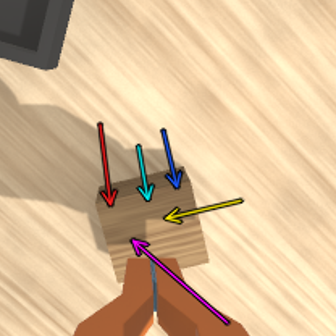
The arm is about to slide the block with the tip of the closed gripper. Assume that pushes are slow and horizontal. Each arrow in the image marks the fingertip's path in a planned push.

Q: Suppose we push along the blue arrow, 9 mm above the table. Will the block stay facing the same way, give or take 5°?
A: No.

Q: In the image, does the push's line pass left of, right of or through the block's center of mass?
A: Right of it

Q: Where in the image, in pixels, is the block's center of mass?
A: (151, 222)
